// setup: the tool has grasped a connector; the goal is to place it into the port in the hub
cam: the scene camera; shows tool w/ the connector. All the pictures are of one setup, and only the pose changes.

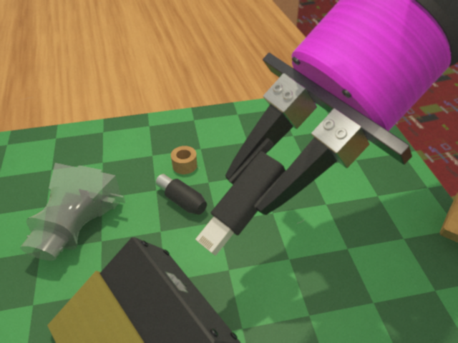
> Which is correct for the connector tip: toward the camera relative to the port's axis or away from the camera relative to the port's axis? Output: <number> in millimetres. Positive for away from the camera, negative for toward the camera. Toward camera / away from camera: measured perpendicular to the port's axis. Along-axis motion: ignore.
-1
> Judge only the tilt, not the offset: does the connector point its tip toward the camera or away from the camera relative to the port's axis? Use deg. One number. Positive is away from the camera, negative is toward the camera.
-9
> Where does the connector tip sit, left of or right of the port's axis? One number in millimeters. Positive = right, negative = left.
-1
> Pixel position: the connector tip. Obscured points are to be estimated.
(205, 247)
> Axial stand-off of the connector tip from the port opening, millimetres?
23 mm

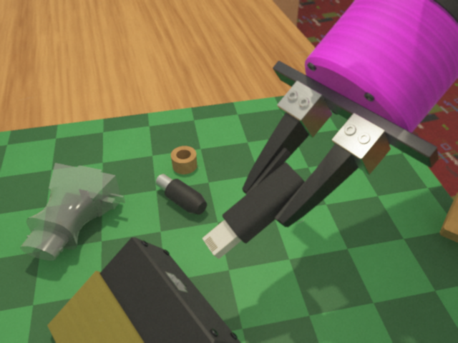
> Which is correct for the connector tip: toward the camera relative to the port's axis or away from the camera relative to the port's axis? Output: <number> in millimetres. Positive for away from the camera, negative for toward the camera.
-4
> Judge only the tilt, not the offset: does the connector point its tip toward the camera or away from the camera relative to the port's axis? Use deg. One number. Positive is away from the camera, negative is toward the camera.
-1
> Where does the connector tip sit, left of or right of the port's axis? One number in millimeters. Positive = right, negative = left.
2
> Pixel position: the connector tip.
(210, 248)
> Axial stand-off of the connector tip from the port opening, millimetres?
25 mm
